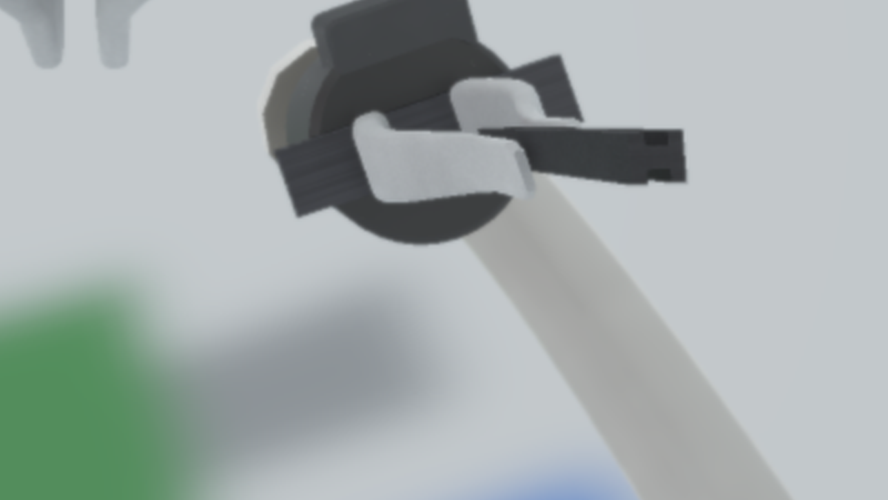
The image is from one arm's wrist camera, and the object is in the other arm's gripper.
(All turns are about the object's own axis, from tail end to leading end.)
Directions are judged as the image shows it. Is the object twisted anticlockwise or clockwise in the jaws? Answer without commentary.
clockwise

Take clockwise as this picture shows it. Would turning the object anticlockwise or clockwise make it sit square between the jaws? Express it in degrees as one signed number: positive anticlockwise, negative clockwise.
15.5

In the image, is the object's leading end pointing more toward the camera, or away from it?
toward

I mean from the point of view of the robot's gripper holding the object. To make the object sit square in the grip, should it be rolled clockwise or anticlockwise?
clockwise
